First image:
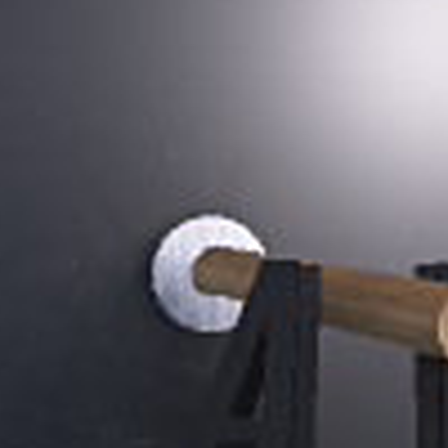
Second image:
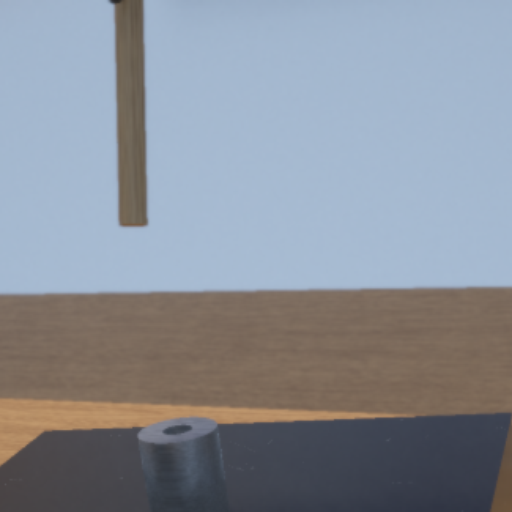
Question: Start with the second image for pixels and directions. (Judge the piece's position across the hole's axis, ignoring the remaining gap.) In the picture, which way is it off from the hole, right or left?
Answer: left
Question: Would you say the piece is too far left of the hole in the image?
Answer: Yes
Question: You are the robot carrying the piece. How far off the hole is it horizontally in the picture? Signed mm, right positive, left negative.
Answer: -2.5 mm
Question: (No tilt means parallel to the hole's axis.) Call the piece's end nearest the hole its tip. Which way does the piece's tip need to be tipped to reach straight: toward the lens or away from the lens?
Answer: Away from the lens, by 14°.
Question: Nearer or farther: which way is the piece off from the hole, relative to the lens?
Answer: Farther
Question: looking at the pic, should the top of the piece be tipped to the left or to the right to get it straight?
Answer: left
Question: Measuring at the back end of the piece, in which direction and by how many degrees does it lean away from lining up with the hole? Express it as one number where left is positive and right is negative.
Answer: -8°
